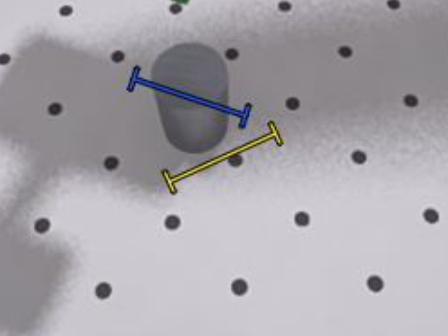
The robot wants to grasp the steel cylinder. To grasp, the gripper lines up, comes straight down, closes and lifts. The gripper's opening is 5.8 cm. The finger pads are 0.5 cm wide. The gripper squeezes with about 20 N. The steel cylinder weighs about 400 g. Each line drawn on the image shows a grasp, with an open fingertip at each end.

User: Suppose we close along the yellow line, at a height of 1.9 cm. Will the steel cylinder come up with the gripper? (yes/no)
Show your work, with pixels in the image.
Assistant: Open fingertips: (169, 181) and (275, 133)
Way in: clear.
Between the pads: nothing. They close 1.1 cm to the side of it.
Answer: no
